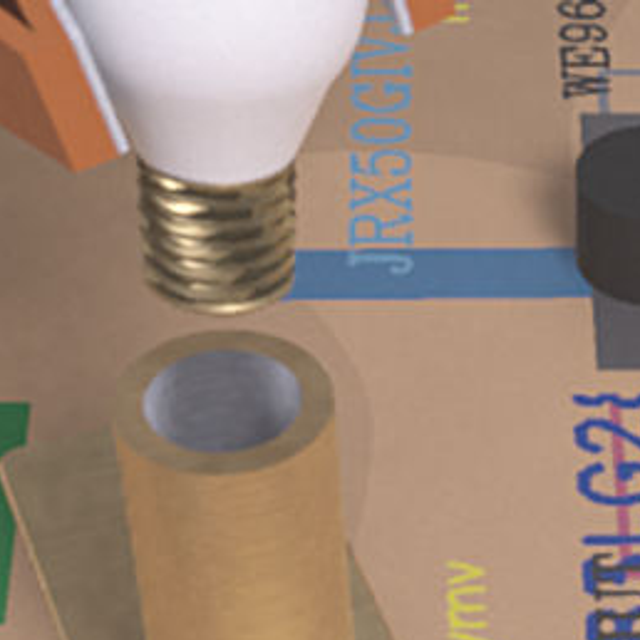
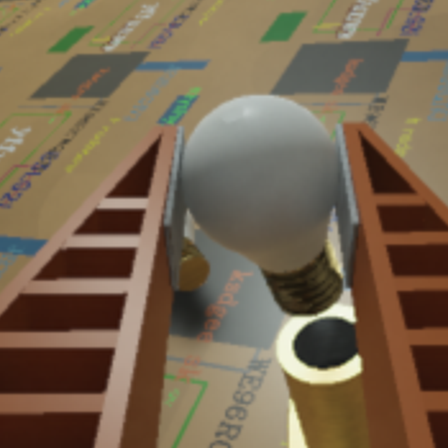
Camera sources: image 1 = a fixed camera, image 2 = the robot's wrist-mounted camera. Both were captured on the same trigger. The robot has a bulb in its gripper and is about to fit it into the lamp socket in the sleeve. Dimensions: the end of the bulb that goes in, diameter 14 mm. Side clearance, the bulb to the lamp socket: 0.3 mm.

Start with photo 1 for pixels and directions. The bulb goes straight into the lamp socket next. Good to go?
Not yet. Tilt the bulb's rear end 4.6 deg left and 7.0 deg toward the camera, pivoting on its bottom. Shift the bulb 0.9 mm left. Then slide it straight in.
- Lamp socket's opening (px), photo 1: (223, 400)
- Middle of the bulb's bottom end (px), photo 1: (219, 278)
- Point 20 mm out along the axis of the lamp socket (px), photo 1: (203, 234)
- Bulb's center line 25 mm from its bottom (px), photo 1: (214, 29)
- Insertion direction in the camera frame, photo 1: [-0.09, 0.67, 0.74]
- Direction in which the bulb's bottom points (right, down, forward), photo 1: [-0.14, 0.76, 0.63]
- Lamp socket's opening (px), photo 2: (326, 342)
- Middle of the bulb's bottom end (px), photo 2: (310, 291)
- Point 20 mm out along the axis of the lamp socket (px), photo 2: (310, 270)
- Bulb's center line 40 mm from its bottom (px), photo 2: (239, 128)
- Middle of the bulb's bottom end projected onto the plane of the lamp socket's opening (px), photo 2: (322, 342)
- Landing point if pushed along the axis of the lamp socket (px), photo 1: (232, 398)
